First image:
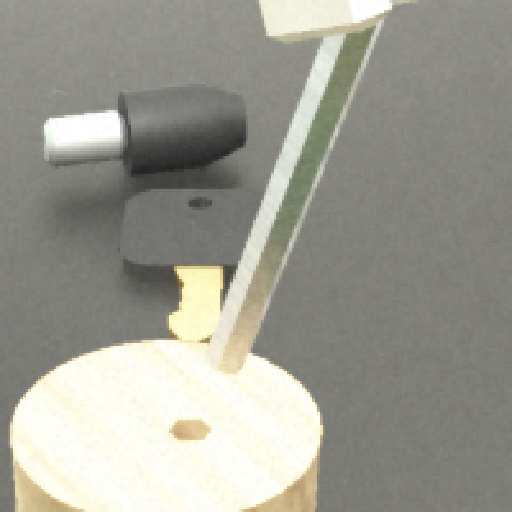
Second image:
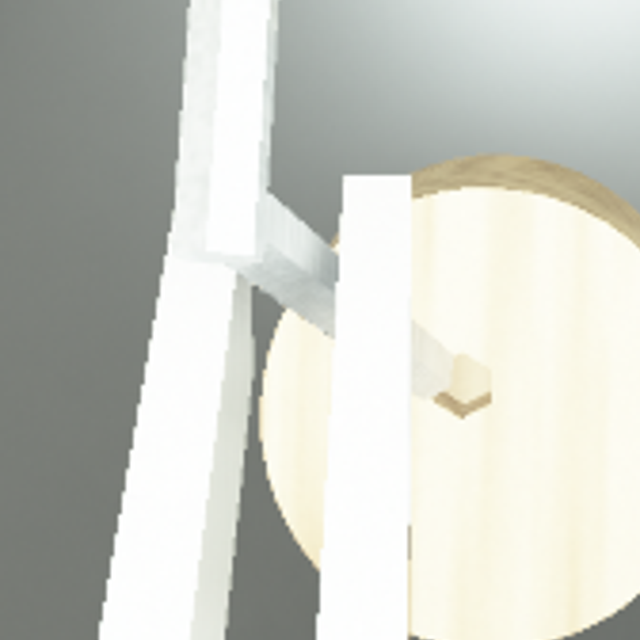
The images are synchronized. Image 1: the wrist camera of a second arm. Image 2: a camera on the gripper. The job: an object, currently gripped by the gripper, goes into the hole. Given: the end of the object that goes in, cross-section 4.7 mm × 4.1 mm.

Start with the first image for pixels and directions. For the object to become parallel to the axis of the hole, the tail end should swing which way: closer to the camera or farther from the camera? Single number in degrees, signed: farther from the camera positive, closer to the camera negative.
11

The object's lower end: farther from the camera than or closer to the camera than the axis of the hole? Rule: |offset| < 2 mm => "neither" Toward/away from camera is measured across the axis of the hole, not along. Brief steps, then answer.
Leading end at (224, 361), hole at (190, 429)
Gap along the axis ≈ 10.3 mm
Pushed straight in, it lands at (222, 436)
Its miss has a component of 6.7 px closer to the camera
Scale that way ≈ 5.13 px/mm
Offset = 6.7 / 5.13 = 1.3 mm
=> neither

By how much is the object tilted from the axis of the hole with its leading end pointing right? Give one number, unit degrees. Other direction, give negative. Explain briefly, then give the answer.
Leading end at (224, 361)
30 mm back along its center line: (307, 147)
If it were straight, that would be at (230, 109)
The difference has a component of 76.5 px right
At about 10.38 px/mm, that's 76.5 / 10.38 = 7.4 mm
Its tail end leans asin(7.4 / 30) = 14° that way, so its leading end points left
=> -14

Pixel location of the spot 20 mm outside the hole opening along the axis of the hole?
(191, 280)

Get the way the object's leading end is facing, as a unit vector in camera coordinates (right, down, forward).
[-0.14, 0.59, 0.80]

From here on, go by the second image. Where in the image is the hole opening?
(461, 385)

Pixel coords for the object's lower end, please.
(425, 369)

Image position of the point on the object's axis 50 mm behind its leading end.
(294, 267)

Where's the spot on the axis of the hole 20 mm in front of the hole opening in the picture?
(447, 442)

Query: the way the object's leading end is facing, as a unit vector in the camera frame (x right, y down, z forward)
[0.15, 0.34, 0.93]

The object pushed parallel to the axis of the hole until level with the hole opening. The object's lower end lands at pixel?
(434, 344)

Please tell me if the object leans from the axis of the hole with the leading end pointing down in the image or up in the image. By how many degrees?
down, 17 deg

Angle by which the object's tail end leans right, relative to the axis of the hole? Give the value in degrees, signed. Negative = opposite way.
-5

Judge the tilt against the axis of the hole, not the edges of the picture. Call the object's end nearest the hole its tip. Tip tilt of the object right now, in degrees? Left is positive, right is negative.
-5°
